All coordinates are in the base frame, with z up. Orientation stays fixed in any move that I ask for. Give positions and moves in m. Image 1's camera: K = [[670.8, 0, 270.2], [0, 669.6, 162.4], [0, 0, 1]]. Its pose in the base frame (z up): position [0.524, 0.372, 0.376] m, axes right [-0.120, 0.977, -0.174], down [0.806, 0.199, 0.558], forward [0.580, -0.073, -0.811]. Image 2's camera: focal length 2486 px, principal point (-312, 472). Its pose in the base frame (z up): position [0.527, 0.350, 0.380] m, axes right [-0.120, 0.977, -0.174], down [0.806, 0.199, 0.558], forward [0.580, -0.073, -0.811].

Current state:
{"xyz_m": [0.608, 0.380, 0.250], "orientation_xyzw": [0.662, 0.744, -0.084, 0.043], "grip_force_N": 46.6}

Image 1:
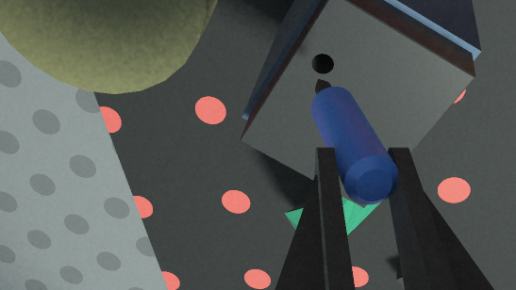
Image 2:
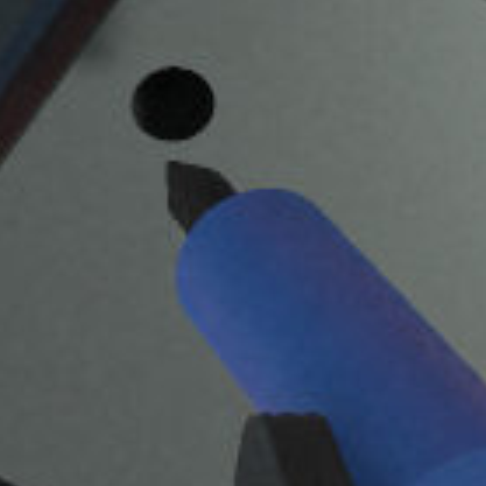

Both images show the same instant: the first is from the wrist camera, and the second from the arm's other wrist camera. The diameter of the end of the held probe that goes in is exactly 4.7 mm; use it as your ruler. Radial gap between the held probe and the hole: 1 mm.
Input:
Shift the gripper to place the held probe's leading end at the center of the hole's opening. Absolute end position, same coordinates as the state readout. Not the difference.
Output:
[0.608, 0.380, 0.240]
